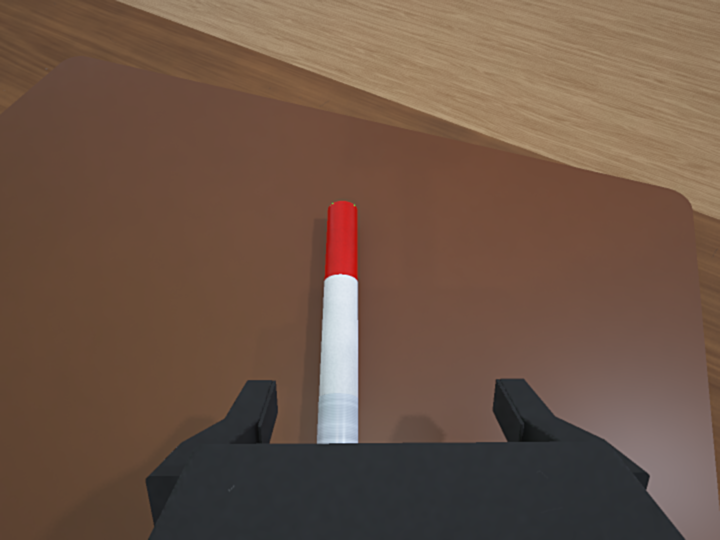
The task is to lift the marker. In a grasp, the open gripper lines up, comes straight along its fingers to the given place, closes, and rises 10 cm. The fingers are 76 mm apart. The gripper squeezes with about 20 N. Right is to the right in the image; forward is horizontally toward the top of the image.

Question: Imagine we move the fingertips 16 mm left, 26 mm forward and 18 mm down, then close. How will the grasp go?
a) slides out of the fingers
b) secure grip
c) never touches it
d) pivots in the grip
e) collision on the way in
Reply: a

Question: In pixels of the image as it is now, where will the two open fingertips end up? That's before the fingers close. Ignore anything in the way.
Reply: [251, 344] and [433, 343]

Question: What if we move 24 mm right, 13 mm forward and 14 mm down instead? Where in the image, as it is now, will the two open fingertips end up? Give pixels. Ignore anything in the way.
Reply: [347, 373] and [541, 372]

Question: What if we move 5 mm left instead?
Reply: [262, 396] and [479, 394]
